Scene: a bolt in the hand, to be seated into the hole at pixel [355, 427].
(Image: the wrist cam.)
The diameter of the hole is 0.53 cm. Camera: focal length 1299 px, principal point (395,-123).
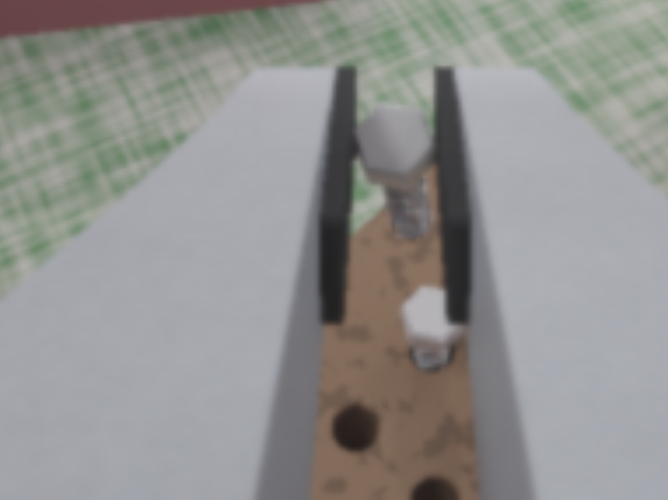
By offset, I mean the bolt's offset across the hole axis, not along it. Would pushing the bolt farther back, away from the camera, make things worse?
Yes
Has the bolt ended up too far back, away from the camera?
Yes
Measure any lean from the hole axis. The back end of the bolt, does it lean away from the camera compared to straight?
No
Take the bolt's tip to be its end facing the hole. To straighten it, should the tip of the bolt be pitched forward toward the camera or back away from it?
The tip should be pitched forward toward the camera.
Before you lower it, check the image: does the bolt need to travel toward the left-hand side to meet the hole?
Yes
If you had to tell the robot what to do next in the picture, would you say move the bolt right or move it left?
I'd say move it left.
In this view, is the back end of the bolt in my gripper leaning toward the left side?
Yes
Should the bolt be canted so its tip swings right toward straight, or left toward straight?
Left
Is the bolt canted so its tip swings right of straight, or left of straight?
Right
